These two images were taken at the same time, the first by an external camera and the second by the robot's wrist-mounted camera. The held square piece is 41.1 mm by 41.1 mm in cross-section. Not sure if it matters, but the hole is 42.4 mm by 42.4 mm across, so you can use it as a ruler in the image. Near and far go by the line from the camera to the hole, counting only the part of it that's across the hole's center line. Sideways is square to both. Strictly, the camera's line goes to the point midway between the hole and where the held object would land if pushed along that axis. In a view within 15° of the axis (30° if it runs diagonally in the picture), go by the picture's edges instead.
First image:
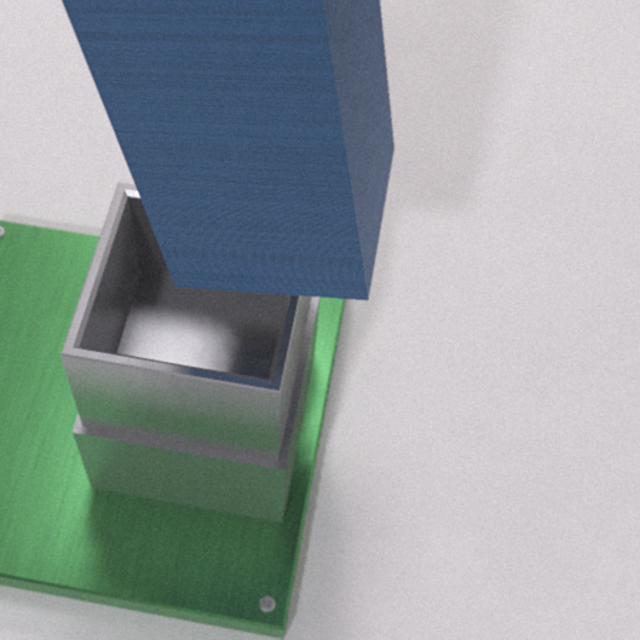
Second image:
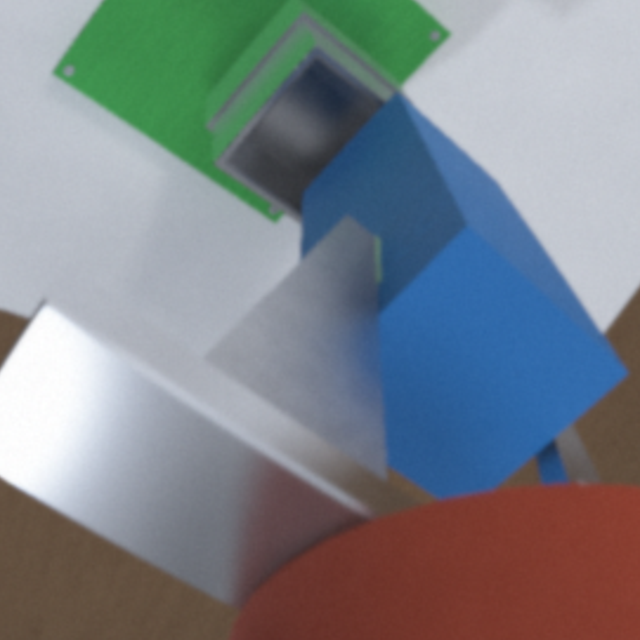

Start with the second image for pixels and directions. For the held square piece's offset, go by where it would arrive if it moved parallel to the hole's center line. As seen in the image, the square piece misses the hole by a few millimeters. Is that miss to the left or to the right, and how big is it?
To the right, 17.1 mm

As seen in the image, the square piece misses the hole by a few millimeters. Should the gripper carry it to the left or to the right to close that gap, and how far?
To the left, 17.1 mm

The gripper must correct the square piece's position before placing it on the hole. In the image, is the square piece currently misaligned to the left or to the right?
To the right

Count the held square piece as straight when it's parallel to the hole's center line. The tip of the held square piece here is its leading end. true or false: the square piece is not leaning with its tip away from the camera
false

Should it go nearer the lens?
Yes

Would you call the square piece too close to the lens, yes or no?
No

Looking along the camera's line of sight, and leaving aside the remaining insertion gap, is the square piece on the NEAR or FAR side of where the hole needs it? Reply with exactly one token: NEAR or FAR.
FAR

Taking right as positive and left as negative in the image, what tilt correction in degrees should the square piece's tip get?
-4°
